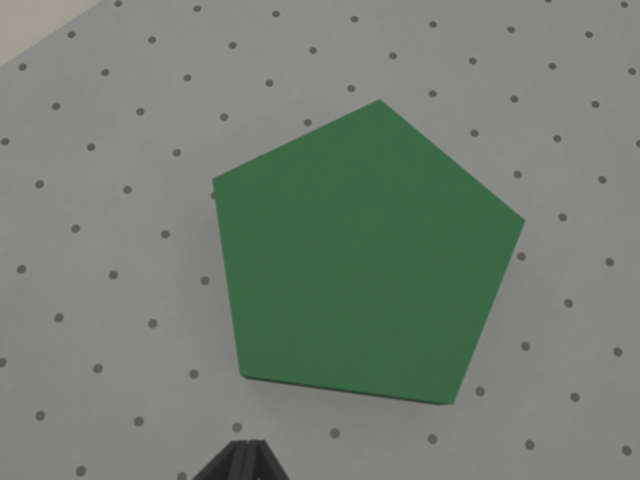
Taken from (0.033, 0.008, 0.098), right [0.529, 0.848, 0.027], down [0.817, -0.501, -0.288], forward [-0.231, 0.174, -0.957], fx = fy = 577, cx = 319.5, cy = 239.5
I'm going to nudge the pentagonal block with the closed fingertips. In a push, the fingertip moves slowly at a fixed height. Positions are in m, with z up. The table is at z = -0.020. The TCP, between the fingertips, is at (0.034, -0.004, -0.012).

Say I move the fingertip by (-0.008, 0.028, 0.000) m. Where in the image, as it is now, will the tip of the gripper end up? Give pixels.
(356, 337)

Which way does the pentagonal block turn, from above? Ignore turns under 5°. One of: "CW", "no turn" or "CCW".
CCW
